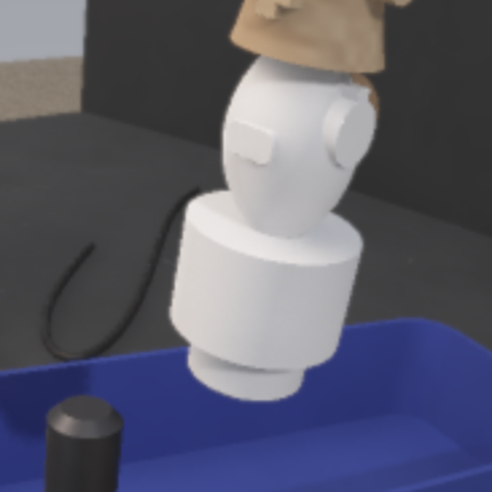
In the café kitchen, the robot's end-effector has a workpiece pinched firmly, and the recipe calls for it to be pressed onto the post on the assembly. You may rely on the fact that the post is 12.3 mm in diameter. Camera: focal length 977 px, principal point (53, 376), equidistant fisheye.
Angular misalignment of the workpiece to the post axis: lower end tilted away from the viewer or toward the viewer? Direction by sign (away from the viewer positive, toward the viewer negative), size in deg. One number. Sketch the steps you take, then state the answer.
If it were straight, the workpiece would be seen about 65° from end-on
It's seen about 60° from end-on
Its rear end leans 65 - 60 = 5° toward the viewer, so its lower end points away from the viewer
Final answer: 5

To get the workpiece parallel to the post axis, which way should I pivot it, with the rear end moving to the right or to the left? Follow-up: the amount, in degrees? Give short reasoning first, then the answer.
Lower end at (245, 369)
50 mm back along its center line: (300, 91)
If it were straight, that would be at (280, 83)
The difference has a component of 18.2 px to the right
At about 6.41 px/mm, that's 18.2 / 6.41 = 2.8 mm
Its rear end leans asin(2.8 / 50) = 3° that way, so its lower end points to the left
Final answer: Left, 3 degrees

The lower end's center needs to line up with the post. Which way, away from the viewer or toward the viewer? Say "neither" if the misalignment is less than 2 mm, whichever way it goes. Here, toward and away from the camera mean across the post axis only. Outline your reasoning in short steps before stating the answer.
Lower end at (245, 369), post at (85, 407)
Gap along the axis ≈ 1.1 mm
Pushed straight on, it lands at (244, 375)
Its miss has a component of 49.3 px away from the viewer
Scale that way ≈ 2.73 px/mm
Offset = 49.3 / 2.73 = 18.1 mm
Final answer: Toward

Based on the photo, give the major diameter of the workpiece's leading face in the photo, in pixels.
115 px

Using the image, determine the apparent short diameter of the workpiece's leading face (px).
58 px

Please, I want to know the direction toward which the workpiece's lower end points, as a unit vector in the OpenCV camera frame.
[-0.08, 0.84, 0.53]
